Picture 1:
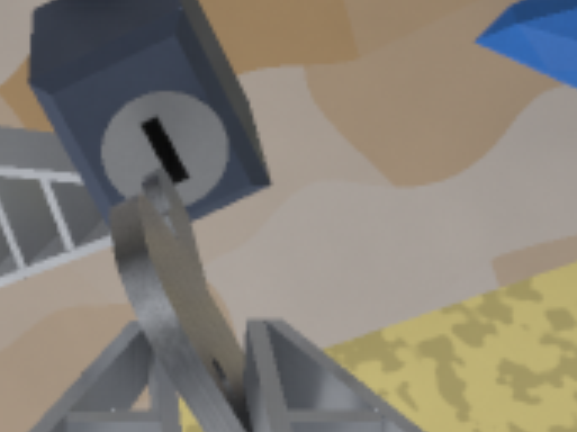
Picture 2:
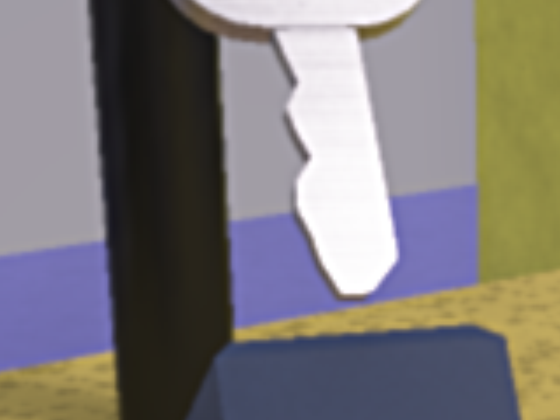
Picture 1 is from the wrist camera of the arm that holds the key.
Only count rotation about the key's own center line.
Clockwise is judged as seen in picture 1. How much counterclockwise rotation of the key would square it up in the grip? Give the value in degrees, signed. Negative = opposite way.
-30
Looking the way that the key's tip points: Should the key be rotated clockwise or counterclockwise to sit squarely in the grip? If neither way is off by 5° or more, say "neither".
Clockwise
